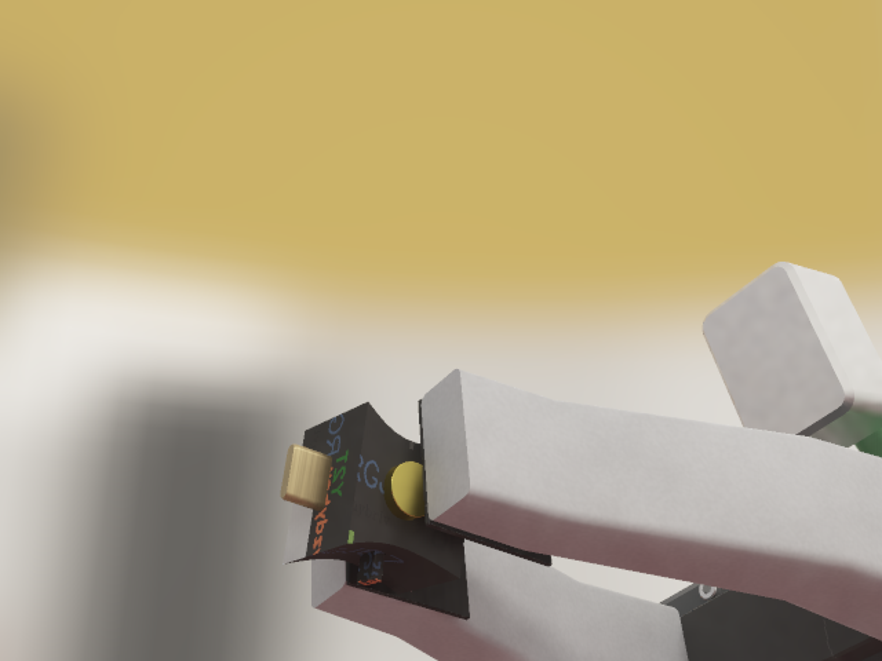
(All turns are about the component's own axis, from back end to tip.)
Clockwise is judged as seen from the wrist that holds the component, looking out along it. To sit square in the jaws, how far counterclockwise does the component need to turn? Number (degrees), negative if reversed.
-16.1
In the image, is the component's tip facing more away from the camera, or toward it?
Toward
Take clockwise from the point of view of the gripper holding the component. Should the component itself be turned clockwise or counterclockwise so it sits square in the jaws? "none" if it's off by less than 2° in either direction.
Clockwise
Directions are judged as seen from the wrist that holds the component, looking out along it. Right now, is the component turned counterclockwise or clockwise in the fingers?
Counterclockwise
